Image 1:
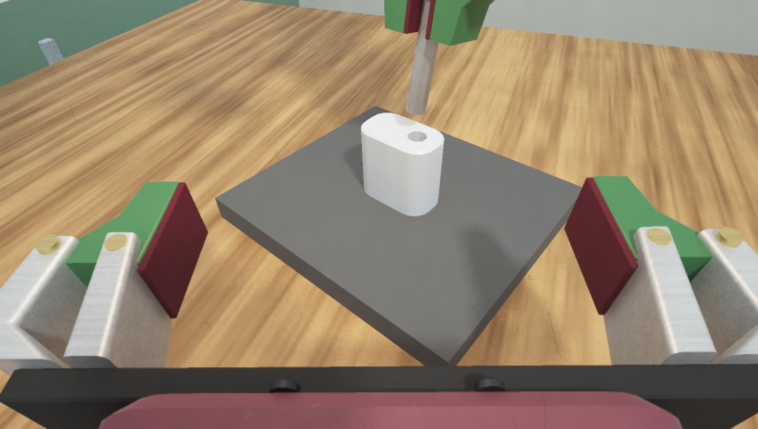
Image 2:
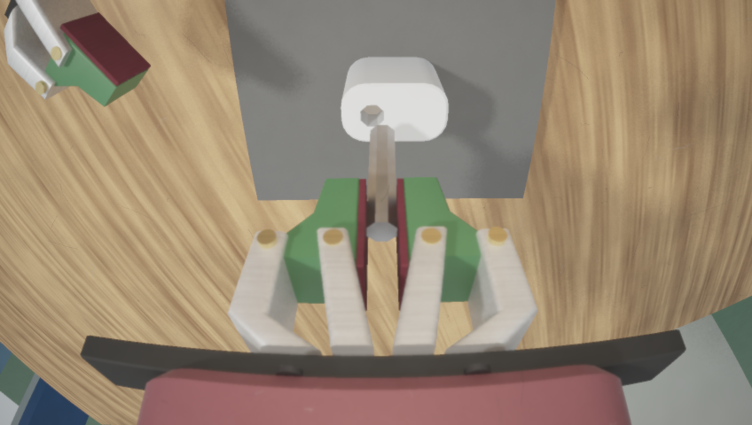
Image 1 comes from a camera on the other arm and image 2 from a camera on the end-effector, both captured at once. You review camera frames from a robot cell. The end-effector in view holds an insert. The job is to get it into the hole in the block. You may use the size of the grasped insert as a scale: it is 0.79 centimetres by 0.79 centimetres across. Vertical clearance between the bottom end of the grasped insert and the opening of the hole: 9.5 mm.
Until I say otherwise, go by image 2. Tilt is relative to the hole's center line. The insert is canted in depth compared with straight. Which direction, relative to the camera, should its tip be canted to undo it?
Away from the camera

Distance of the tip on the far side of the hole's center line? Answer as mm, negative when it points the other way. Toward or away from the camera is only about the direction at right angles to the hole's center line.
2.5

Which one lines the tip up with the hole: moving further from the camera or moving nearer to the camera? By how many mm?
2.5 mm nearer

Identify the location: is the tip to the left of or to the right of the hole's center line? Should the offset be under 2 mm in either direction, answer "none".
Right

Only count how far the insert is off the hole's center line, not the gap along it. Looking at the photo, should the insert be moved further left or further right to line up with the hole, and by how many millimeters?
Further left, 3.4 mm

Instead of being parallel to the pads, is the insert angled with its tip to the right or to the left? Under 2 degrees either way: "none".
none
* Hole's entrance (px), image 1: [417, 136]
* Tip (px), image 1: [415, 111]
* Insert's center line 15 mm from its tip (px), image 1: [421, 74]
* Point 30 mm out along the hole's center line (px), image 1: [420, 67]
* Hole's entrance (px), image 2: [372, 115]
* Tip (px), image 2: [382, 134]
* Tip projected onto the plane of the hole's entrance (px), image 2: [382, 122]
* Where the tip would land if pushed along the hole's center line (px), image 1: [414, 131]
